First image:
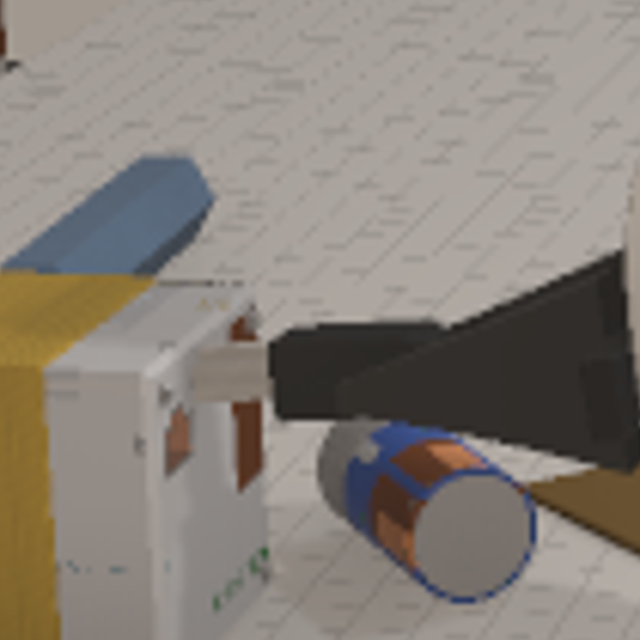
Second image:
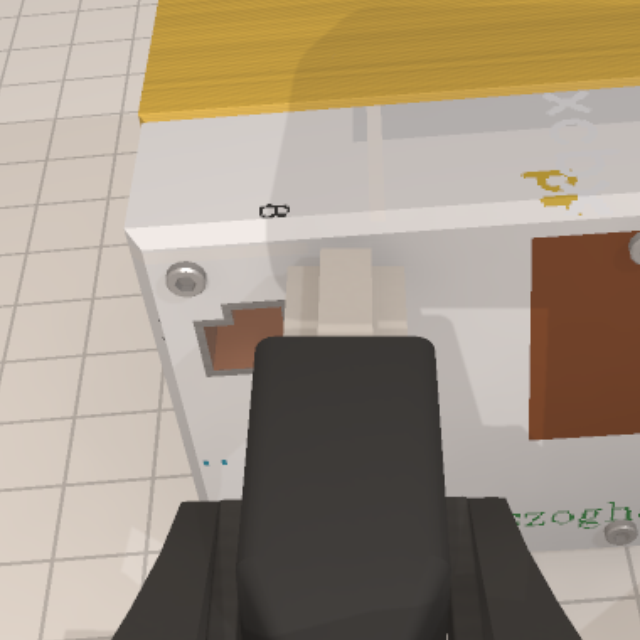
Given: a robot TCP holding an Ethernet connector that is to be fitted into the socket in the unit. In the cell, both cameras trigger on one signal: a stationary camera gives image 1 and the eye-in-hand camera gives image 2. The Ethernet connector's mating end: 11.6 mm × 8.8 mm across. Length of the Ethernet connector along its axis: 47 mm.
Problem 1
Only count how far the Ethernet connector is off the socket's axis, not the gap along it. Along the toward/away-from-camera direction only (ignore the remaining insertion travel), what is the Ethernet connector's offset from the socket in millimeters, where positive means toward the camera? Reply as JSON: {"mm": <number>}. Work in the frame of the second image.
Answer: {"mm": 10}
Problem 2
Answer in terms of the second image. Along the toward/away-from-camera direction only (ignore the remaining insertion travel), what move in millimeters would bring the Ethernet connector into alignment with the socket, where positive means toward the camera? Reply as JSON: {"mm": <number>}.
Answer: {"mm": -10}
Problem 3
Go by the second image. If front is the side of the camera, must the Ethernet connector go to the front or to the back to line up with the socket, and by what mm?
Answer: To the back, 10 mm.
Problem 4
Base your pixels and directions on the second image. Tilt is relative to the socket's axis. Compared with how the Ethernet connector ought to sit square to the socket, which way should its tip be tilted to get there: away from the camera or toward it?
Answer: Toward it
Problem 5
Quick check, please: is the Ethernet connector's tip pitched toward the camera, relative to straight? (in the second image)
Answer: No
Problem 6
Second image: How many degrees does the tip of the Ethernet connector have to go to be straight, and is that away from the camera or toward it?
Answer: 5°, toward the camera
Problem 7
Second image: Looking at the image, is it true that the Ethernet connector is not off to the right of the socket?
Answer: No
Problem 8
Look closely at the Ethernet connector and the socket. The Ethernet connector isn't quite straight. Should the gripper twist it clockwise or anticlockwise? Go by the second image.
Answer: anticlockwise
